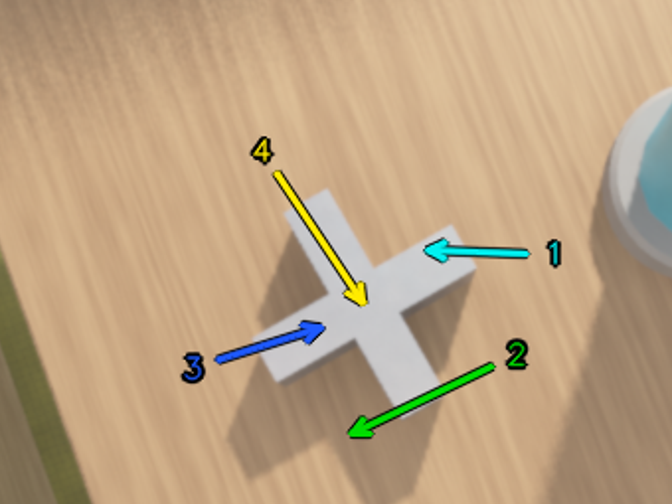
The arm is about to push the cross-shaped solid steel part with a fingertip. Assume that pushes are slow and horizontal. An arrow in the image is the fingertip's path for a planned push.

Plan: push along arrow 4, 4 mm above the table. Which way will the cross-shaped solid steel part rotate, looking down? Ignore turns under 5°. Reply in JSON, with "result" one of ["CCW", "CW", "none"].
{"result": "none"}
